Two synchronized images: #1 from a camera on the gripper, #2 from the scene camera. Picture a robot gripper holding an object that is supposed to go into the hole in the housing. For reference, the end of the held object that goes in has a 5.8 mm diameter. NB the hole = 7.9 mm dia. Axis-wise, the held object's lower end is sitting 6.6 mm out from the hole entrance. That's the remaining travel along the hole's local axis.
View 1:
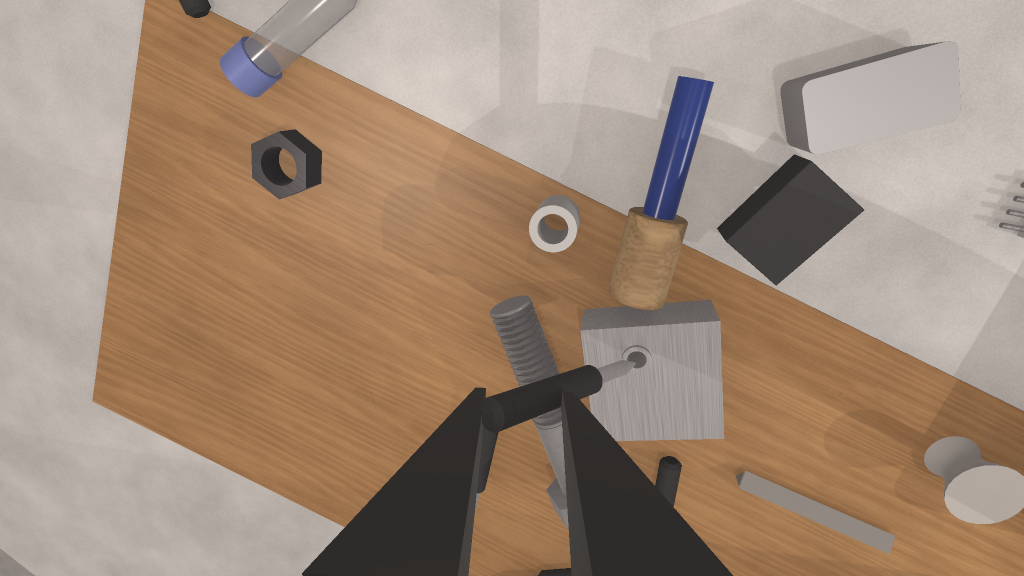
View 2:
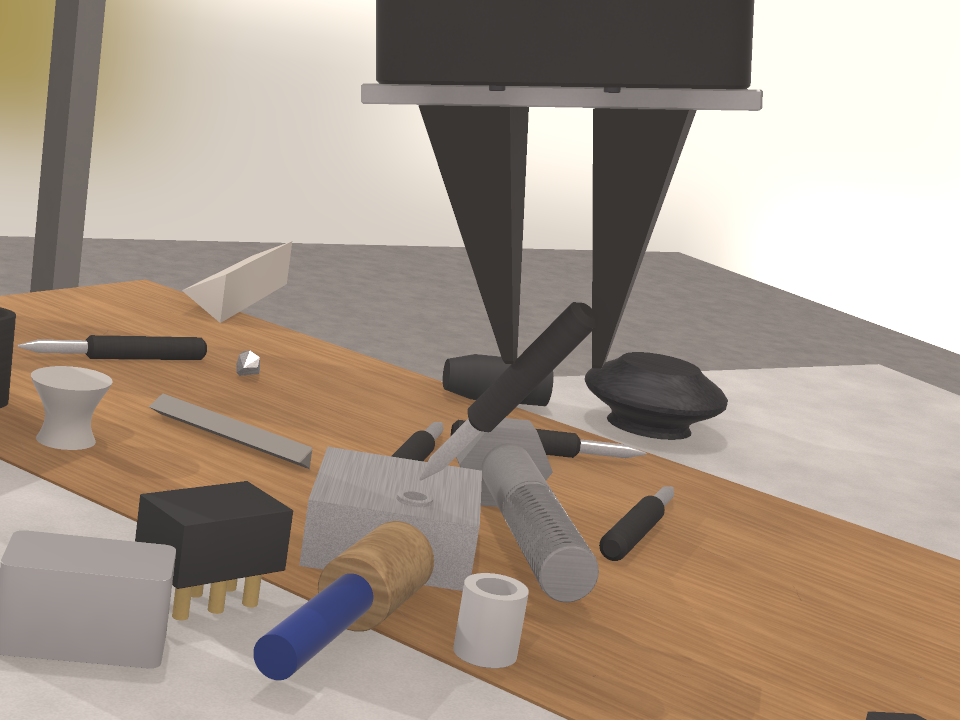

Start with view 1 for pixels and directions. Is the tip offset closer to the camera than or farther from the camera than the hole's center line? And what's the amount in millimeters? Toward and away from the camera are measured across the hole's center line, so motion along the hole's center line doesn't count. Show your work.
View 1: tip at (634, 363), hole at (636, 359)
View 2: tip at (420, 479), hole at (415, 496)
Let g be the gap along the axis, d the offset away from view 1's camera, and s the offset to the right in view 1
s ≈ -0.9 mm
In view 1 it looks 1.3 mm out along the axis: 0.47 g + 0.88 d = 1.3
In view 2 it looks 5.5 mm out along the axis: 0.94 g + 0.34 d + 0.01 s = 5.5
Solving: g = 6.6 mm, d = -2.0 mm
So: 2.0 mm closer
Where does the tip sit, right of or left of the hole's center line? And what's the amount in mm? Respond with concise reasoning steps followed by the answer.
Tip at (634, 363), hole at (636, 359)
Gap along the axis ≈ 6.6 mm
Pushed straight in, it lands at (634, 355)
Its miss has a component of 2.2 px left
Scale that way ≈ 2.47 px/mm
Offset = 2.2 / 2.47 = 0.9 mm
So: 0.9 mm left
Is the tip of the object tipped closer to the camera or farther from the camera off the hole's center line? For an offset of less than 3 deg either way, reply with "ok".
Farther
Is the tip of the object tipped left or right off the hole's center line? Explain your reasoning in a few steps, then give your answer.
Tip at (634, 363)
50 mm back along its center line: (558, 390)
If it were straight, that would be at (639, 438)
The difference has a component of 78.4 px left
At about 3.1 px/mm, that's 78.4 / 3.1 = 25.3 mm
Its back end leans asin(25.3 / 50) = 30° that way, so its tip points right
So: Right
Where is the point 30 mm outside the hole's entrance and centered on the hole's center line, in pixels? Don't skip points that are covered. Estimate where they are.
(639, 398)
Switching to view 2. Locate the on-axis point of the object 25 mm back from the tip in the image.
(467, 432)
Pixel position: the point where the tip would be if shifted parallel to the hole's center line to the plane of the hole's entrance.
(417, 498)
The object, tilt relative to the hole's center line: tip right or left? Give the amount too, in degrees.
30 deg left
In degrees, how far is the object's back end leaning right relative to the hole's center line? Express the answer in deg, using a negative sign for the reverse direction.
30
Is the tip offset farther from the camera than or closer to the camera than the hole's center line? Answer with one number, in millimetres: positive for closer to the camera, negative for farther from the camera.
2.0
